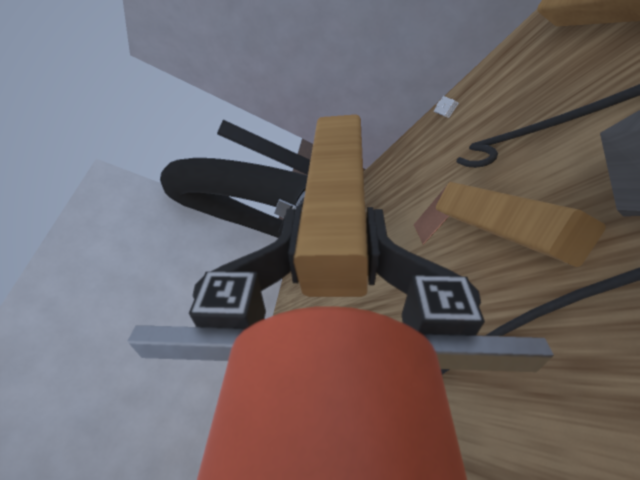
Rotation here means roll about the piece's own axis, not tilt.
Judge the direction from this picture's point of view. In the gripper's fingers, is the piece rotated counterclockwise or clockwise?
Counterclockwise

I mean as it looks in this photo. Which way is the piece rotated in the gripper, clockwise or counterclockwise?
Counterclockwise
